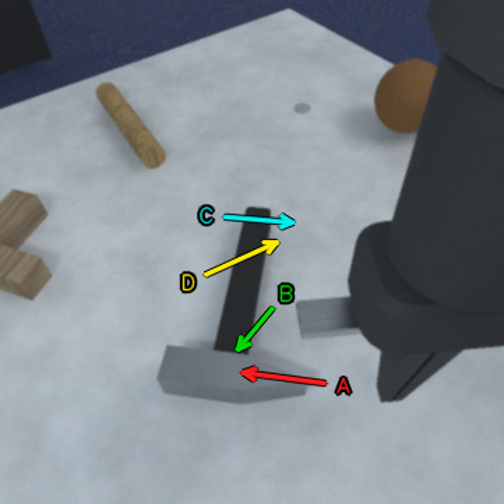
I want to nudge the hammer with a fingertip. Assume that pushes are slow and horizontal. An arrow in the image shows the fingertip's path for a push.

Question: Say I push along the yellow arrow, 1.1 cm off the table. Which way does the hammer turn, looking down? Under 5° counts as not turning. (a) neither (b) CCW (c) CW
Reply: c
